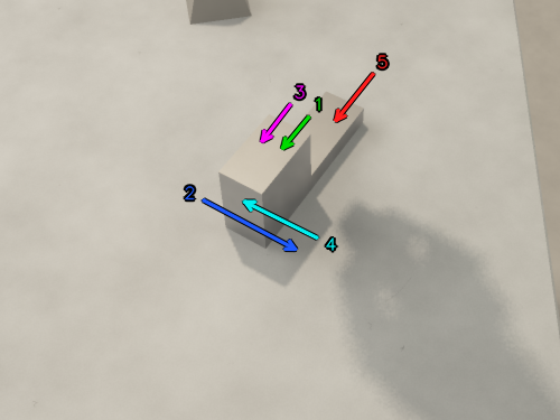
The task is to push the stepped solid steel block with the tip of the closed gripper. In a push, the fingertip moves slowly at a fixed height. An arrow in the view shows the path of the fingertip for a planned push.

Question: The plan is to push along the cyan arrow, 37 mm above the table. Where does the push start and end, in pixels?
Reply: From (316, 237) to (244, 201)

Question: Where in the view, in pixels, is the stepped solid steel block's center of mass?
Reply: (281, 169)

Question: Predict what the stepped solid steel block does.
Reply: It slides, and turns clockwise by about 20° (seen from above).
